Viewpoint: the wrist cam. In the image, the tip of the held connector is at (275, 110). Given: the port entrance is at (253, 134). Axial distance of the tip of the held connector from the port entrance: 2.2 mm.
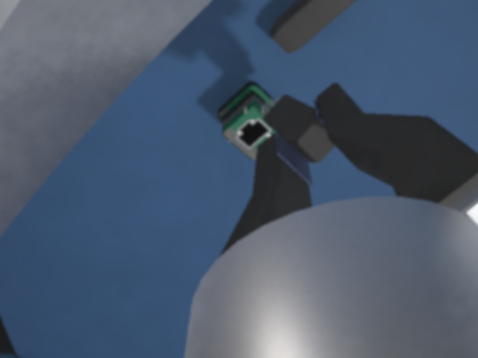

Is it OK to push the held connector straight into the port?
Not yet. Tilt the held connector's tail end 11° to the left and 15° further from the camera, pivoting on its tip. Move the held connector 10.9 mm to the left and 10.8 mm further from the camera. Then guide it straight in.
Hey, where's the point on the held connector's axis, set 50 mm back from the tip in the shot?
(315, 137)
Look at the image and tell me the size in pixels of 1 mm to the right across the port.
2.3
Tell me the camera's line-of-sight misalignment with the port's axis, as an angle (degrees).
30°
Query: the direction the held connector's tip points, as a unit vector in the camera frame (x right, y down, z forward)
[-0.24, -0.21, 0.95]
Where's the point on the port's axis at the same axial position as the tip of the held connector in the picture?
(254, 136)
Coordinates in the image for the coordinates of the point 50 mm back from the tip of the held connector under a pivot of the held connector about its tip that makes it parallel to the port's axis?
(291, 180)
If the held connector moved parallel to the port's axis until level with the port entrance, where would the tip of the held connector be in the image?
(274, 108)
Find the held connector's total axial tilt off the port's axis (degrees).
19°
